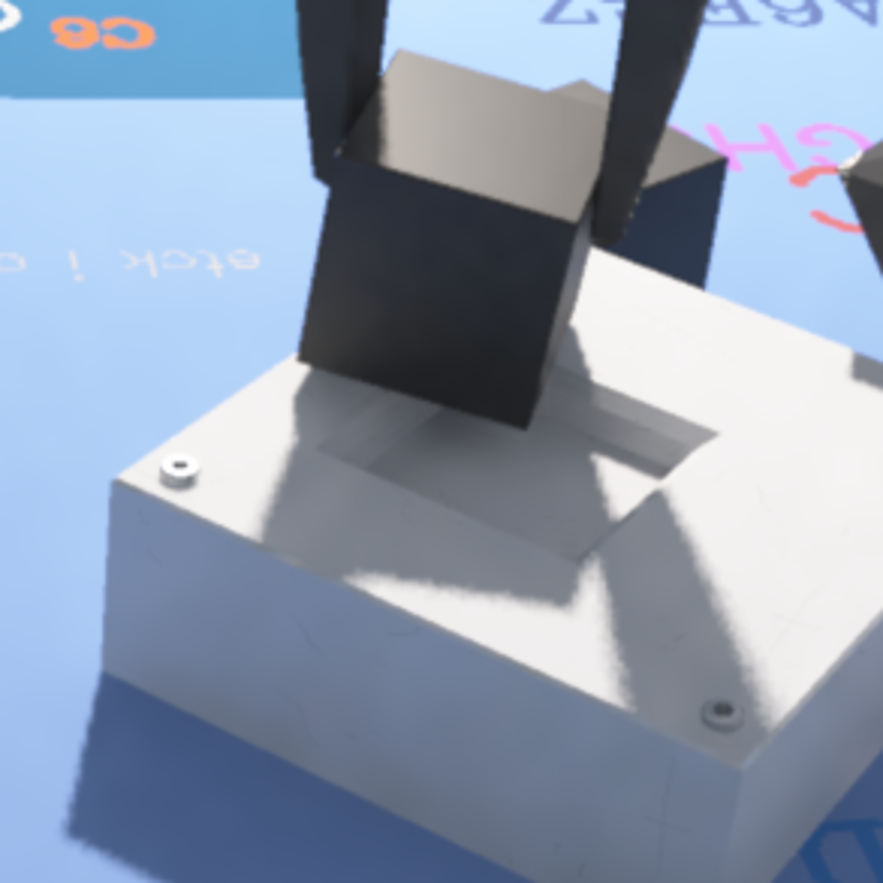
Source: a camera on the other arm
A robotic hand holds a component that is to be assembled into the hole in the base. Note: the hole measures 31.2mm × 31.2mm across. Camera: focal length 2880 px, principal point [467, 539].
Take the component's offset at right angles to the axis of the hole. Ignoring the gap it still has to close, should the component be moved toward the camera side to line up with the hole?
Yes
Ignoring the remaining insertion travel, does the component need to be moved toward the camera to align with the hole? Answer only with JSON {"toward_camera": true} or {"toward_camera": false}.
{"toward_camera": true}
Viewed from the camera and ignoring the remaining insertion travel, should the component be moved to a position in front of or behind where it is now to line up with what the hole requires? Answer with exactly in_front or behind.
in_front
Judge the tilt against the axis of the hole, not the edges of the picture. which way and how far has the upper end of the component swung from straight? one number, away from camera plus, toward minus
-2°
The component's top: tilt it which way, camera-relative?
Away from the camera.
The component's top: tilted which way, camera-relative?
Toward the camera.
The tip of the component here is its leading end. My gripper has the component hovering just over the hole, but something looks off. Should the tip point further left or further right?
Further right.
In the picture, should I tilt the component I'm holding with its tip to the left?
No
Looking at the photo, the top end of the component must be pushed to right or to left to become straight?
left
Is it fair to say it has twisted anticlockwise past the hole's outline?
Yes
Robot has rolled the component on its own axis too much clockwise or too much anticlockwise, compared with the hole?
anticlockwise
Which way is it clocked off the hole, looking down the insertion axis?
Counterclockwise
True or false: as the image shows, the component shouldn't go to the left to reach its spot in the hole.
True
